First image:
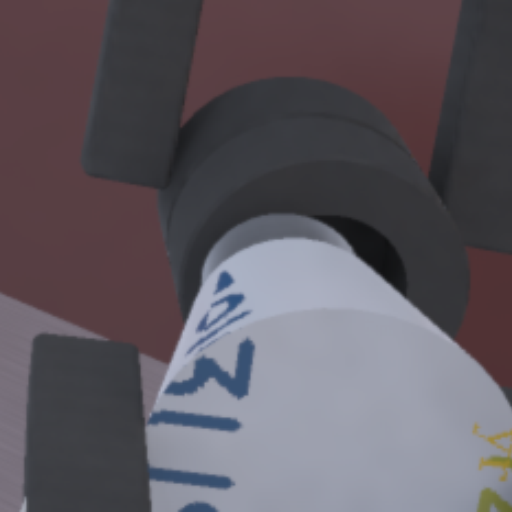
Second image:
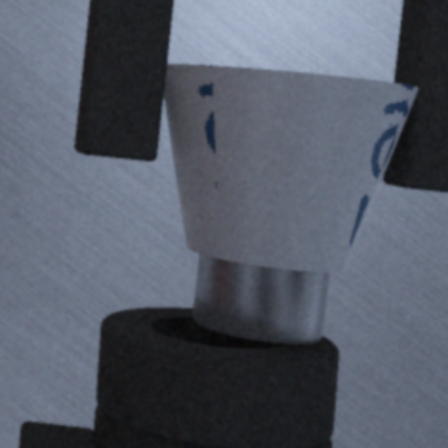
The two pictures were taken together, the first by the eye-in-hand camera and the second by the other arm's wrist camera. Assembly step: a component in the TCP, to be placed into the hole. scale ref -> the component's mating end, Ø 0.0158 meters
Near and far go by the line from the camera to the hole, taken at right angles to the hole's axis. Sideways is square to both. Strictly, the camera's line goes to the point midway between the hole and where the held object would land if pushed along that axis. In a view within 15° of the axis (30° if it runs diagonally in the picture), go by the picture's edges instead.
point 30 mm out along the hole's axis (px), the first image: (396, 463)
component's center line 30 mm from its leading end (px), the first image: (326, 460)
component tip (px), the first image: (280, 281)
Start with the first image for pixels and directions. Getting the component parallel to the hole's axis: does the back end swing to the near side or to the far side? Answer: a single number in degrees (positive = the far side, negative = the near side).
0
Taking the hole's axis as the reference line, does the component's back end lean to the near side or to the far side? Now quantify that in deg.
0 degrees
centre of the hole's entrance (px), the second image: (217, 332)
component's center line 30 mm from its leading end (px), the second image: (282, 92)
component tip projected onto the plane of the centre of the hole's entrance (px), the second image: (255, 335)
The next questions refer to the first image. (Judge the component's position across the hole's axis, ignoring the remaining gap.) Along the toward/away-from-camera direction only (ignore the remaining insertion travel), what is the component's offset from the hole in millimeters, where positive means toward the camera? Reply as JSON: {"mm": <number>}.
{"mm": 2.8}
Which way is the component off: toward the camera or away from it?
Toward the camera, 2.8 mm.
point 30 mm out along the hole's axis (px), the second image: (233, 96)
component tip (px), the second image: (256, 329)
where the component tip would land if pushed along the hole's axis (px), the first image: (278, 277)
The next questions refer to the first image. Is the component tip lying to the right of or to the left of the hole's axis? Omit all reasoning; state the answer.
left
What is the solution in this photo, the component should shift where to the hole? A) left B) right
B
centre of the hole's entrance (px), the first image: (323, 289)
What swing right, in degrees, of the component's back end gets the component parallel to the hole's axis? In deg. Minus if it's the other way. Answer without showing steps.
3
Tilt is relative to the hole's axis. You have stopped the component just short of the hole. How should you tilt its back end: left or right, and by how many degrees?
Right, 3°
